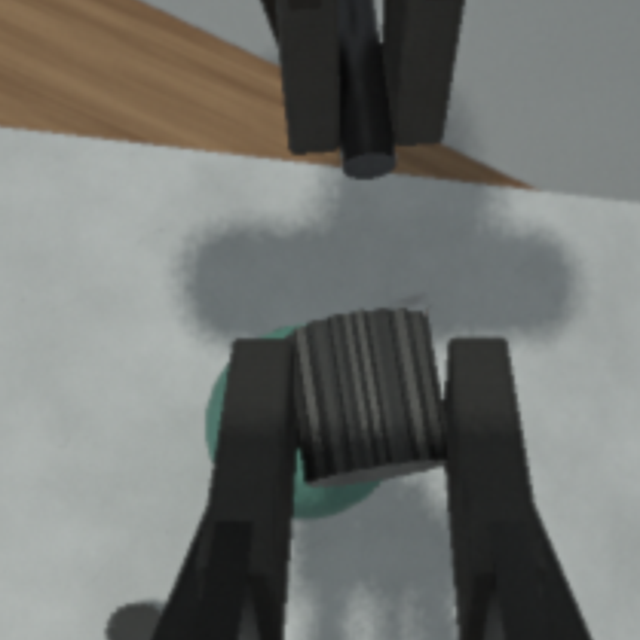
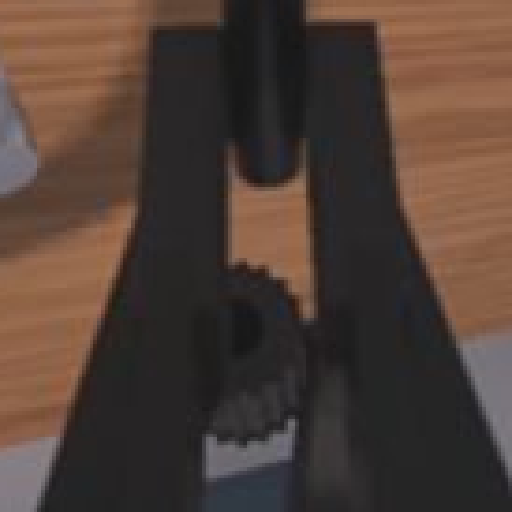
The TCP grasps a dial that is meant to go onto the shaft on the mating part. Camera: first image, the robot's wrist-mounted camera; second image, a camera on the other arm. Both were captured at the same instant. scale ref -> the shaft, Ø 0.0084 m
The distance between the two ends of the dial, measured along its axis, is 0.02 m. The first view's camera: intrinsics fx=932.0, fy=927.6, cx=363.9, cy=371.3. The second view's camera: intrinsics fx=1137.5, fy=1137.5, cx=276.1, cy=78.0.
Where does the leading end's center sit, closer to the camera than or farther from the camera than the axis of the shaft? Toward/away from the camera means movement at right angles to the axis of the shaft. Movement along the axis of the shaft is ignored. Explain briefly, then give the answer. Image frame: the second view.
The second view: leading end at (231,328), shaft at (267,158)
The first view: leading end at (356,330), shaft at (369,166)
Let g be the gap along the axis, d the offset away from the second view's camera, and s the offset to the right in the second view
s ≈ -5.8 mm
In the second view it looks 22.3 mm out along the axis: 0.55 g - 0.83 d - 0.03 s = 22.3
In the first view it looks 21.3 mm out along the axis: 0.89 g + 0.45 d + 0.07 s = 21.3
Solving: g = 28.4 mm, d = -7.9 mm
Final answer: closer
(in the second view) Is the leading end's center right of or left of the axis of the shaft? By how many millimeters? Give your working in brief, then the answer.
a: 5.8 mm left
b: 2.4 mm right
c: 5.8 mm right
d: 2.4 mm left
Leading end at (231,328), shaft at (267,158)
Gap along the axis ≈ 28.2 mm
Pushed straight on, it lands at (220,219)
Its miss has a component of 50.1 px left
Scale that way ≈ 8.67 px/mm
Offset = 50.1 / 8.67 = 5.8 mm
Final answer: a
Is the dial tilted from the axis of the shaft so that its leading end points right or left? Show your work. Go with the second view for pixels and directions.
Leading end at (231,328)
10 mm back along its center line: (237,355)
If it were straight, that would be at (234,359)
The difference has a component of 3.3 px right
At about 7.15 px/mm, that's 3.3 / 7.15 = 0.5 mm
Its rear end leans asin(0.5 / 10) = 3° that way, so its leading end points left
Final answer: left
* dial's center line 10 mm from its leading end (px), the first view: (367,401)
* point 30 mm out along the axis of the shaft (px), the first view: (393,354)
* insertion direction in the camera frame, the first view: [-0.11, -0.96, 0.26]
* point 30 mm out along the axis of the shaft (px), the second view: (271,279)
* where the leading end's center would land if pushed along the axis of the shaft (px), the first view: (334,143)
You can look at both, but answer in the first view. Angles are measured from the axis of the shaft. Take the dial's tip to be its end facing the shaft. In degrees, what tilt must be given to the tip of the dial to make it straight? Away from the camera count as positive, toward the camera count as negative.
+3°
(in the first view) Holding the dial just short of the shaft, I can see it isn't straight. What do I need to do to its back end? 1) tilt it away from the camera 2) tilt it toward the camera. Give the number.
2
